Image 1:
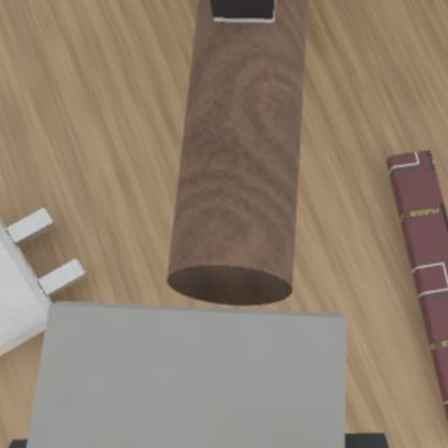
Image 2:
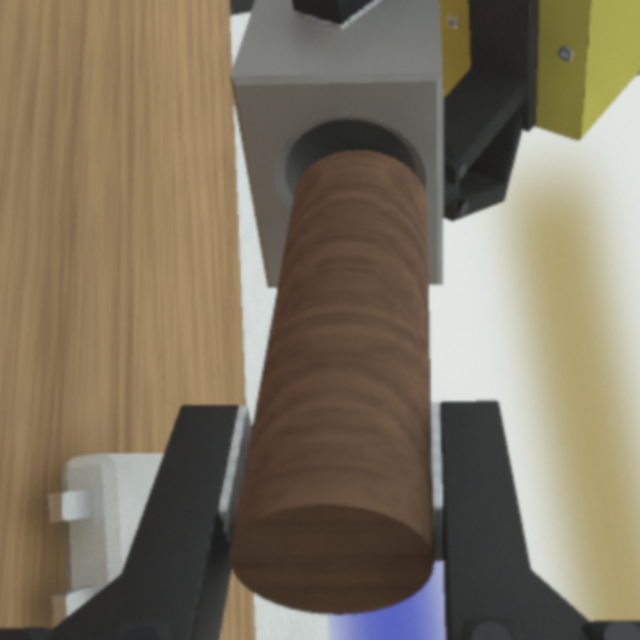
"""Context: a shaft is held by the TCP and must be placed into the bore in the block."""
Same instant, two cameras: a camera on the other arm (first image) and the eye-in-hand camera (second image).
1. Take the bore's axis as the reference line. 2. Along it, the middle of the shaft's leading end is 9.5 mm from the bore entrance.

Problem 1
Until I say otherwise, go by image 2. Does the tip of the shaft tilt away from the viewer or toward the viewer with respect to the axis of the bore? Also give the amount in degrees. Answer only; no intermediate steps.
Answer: 0°
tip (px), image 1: (229, 287)
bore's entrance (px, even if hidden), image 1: (226, 331)
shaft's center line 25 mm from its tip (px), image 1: (238, 184)
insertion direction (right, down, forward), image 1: [-0.06, 0.96, -0.27]
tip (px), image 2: (360, 206)
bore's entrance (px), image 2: (350, 181)
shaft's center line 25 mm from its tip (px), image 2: (354, 288)
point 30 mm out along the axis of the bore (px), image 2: (341, 273)
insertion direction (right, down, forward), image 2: [0.00, -0.64, 0.77]
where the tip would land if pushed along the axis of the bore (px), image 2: (362, 179)
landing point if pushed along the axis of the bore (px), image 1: (226, 328)
